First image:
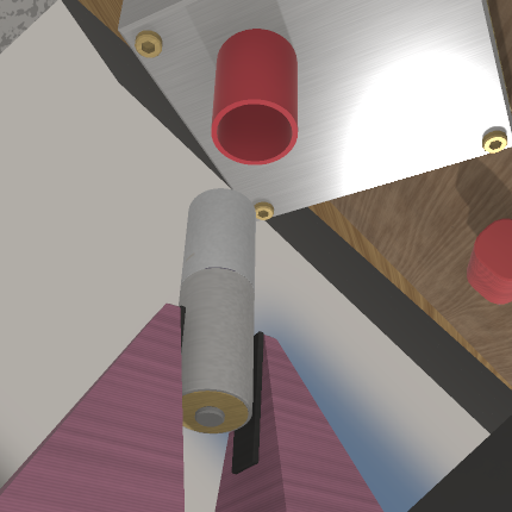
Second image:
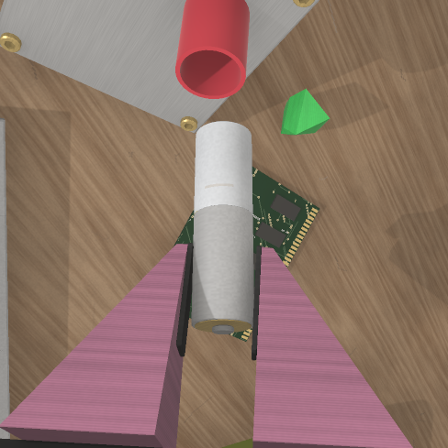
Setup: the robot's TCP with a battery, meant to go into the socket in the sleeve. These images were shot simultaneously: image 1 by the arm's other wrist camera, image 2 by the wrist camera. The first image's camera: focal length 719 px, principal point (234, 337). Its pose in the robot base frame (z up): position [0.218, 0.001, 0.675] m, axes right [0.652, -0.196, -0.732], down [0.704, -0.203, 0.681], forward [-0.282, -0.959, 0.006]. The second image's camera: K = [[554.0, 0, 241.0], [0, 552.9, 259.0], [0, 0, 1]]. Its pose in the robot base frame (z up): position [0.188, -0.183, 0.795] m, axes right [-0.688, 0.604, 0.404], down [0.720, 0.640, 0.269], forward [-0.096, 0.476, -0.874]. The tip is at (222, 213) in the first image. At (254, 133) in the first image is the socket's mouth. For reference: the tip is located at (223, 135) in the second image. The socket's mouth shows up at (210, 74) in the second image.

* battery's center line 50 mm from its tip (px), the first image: (210, 413)
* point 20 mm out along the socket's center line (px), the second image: (204, 130)
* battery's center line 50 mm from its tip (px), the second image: (222, 326)
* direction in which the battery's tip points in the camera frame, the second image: [-0.01, -0.94, 0.34]
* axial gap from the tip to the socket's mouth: 24.0 mm
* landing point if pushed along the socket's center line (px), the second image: (229, 66)
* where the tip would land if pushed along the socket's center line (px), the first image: (227, 132)
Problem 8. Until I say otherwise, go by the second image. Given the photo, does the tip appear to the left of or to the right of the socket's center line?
right
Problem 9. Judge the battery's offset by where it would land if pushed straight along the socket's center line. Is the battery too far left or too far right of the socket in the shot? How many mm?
Right, 5.1 mm
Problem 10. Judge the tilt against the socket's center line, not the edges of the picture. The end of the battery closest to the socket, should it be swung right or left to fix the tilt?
It should be swung right.
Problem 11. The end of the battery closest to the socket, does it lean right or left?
It leans left.
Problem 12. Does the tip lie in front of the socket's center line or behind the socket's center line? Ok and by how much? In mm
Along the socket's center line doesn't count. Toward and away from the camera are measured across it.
in front, 3.6 mm
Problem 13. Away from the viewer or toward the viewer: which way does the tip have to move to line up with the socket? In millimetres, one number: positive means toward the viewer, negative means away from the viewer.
-3.6
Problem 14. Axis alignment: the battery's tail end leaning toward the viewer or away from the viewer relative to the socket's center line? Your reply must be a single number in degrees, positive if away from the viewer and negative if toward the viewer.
7
